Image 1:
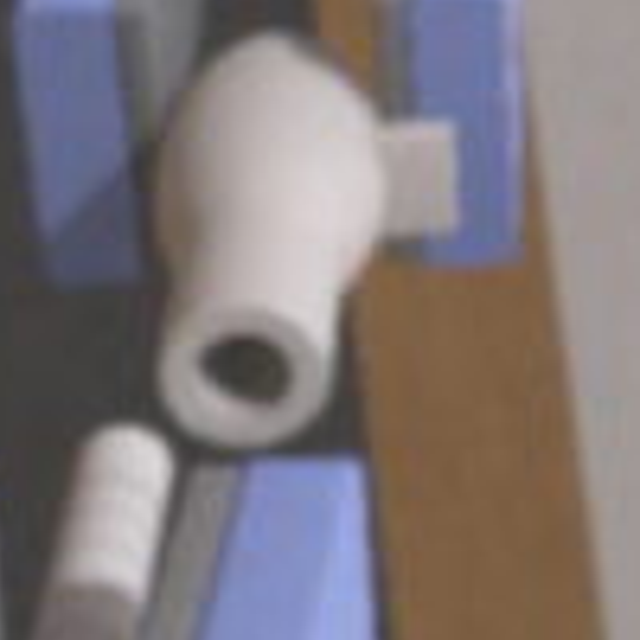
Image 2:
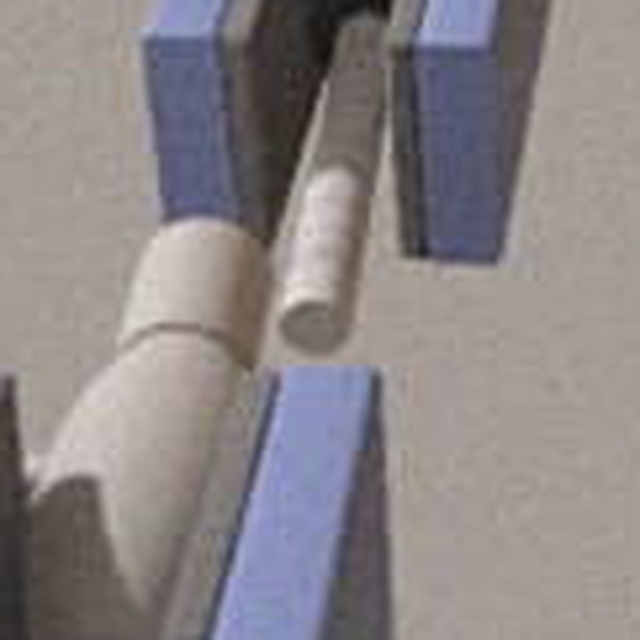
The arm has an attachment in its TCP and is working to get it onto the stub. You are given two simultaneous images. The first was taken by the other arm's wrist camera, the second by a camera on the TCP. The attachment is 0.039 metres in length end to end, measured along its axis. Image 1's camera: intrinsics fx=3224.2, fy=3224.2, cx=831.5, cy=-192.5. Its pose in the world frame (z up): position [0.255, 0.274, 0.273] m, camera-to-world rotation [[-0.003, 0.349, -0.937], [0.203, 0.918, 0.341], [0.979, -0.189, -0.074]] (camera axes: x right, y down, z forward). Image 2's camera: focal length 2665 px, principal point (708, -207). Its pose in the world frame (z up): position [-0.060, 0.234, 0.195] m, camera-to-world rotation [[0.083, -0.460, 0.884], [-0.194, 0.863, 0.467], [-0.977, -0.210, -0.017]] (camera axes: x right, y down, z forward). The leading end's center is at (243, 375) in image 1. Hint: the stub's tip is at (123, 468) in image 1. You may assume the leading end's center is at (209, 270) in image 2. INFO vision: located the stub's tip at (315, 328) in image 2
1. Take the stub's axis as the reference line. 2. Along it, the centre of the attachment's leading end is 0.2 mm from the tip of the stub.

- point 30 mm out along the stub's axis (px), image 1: (176, 234)
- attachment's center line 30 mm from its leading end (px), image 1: (277, 147)
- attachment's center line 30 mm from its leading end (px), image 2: (136, 569)
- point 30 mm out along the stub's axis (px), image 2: (258, 635)
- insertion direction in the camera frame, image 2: [-0.01, -0.48, 0.88]
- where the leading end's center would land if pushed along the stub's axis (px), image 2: (209, 268)
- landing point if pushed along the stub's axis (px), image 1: (243, 377)
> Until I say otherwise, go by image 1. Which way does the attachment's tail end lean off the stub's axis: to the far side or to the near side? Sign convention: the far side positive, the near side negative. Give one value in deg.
-1
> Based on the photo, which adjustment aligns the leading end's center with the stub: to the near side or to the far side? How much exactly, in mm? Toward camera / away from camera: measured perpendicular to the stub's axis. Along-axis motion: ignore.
far side, 7.1 mm
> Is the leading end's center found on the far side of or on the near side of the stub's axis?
near side
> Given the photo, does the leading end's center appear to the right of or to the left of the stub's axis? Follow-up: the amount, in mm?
right, 5.7 mm
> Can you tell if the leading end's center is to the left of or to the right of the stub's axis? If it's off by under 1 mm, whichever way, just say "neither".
right
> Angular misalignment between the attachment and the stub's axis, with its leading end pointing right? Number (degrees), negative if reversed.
1
